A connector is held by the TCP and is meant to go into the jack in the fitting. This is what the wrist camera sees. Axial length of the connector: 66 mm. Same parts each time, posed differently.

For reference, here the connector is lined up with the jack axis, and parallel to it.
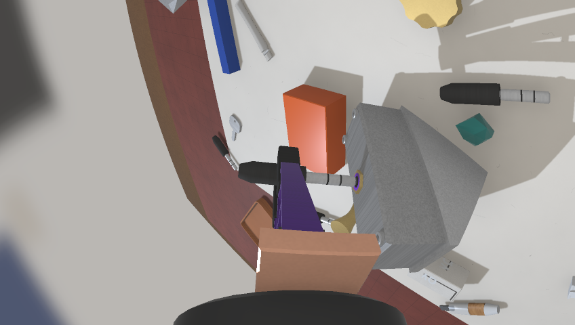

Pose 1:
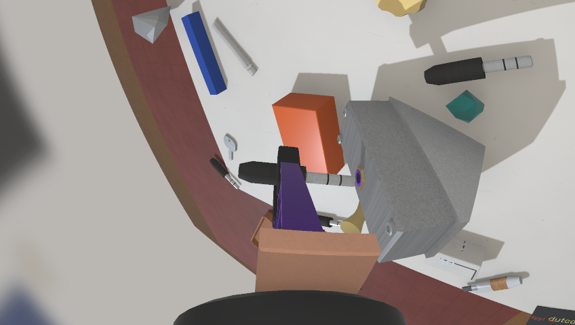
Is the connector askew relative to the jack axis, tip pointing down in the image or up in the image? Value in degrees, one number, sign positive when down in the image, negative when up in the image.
9

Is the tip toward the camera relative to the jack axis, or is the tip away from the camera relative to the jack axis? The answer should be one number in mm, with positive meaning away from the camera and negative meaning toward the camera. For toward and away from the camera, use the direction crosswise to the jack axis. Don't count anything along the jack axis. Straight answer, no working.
-0.5

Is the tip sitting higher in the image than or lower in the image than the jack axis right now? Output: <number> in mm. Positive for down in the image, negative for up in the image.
1.9

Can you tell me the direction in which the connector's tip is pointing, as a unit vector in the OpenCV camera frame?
[0.99, 0.10, 0.08]

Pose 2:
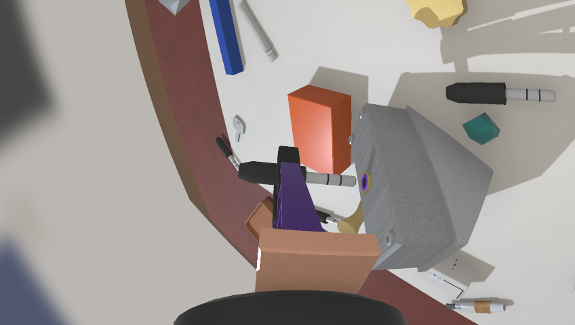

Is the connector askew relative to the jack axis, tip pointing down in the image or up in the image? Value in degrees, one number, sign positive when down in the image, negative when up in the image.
1

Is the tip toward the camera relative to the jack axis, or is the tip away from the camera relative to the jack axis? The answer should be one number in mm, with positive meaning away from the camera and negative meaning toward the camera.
1.3

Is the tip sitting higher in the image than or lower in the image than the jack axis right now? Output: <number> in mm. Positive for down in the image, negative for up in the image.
-0.1

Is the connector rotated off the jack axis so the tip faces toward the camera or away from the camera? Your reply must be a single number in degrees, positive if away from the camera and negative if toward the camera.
0

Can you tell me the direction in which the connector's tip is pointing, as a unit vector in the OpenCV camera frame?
[0.99, 0.10, 0.08]

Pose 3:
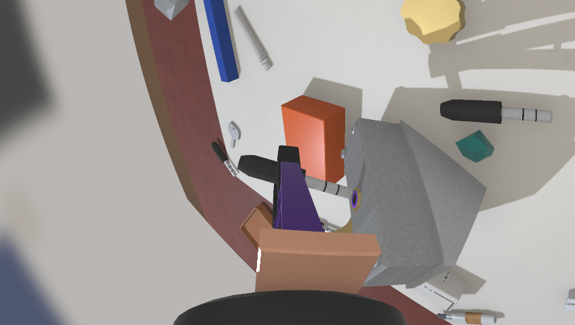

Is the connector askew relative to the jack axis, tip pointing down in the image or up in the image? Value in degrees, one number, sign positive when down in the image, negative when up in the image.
10

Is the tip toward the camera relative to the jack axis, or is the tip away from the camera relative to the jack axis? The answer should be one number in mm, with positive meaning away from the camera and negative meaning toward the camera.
-0.4

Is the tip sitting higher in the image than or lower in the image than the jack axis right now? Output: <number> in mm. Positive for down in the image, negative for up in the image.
-3.0

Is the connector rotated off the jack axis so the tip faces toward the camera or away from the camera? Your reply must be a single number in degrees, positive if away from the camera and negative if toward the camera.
0

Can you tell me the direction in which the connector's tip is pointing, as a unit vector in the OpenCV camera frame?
[0.96, 0.28, 0.06]

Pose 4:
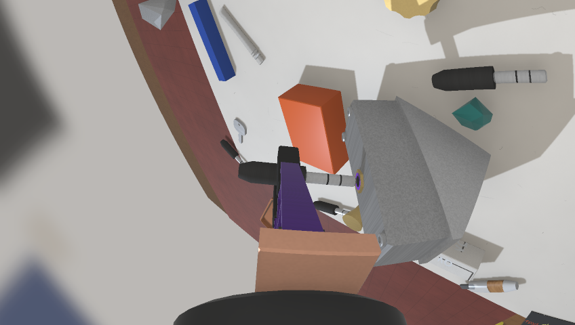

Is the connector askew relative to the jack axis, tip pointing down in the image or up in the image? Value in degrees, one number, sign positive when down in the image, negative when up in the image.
7

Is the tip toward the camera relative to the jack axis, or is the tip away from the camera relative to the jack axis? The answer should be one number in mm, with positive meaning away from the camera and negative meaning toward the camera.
-1.5

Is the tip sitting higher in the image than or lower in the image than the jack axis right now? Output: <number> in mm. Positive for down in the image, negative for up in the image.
0.1

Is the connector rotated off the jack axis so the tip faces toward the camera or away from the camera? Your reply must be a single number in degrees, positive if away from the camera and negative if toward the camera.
4

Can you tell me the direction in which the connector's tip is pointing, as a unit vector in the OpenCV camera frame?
[0.99, 0.10, 0.08]

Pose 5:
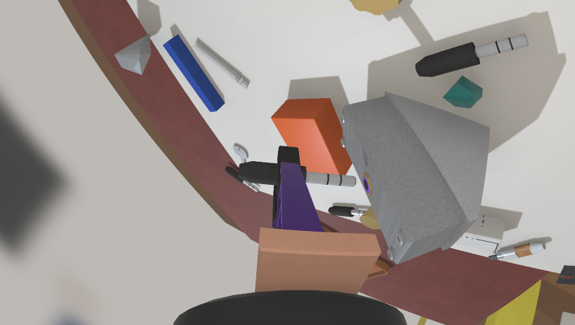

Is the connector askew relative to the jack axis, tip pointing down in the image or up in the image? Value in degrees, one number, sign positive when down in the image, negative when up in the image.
19

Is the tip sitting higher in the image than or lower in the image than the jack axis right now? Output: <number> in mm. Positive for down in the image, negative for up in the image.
-3.6

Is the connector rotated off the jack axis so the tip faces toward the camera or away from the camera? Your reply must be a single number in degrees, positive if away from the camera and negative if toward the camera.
8

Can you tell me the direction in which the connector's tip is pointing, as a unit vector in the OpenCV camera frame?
[0.99, 0.10, 0.08]

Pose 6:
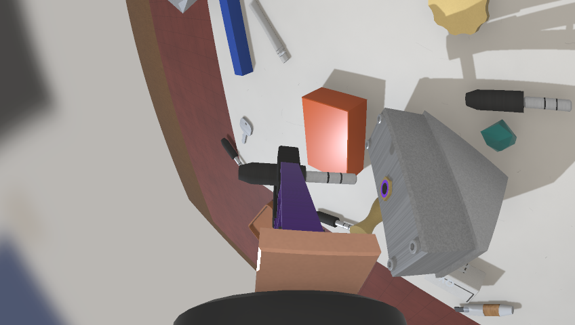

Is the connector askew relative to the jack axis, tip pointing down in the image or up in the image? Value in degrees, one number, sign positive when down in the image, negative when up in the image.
-2

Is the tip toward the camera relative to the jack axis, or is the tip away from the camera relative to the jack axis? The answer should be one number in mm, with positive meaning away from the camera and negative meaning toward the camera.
5.5

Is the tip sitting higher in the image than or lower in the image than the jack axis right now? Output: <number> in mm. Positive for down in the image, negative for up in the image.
-4.2

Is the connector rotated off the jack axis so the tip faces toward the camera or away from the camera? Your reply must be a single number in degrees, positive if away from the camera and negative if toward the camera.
-1

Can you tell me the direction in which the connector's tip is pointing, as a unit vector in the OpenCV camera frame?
[1.00, 0.06, 0.07]

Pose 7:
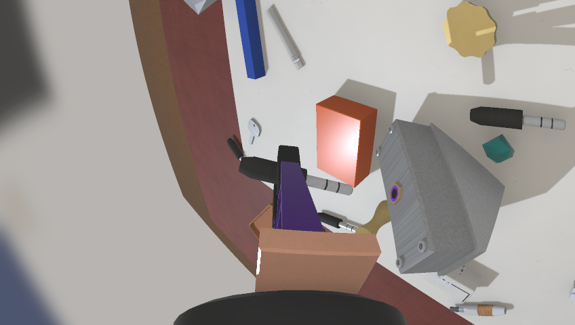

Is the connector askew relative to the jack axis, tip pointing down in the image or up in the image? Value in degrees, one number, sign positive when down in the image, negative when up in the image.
6

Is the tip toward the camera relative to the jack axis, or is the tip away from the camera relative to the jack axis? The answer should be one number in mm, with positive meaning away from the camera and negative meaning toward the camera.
-1.1

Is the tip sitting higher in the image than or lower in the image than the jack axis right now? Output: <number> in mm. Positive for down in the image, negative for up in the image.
0.9

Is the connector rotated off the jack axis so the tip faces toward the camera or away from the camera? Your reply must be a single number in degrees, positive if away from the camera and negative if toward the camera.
4

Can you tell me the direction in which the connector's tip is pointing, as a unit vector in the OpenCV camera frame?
[0.96, 0.24, 0.16]
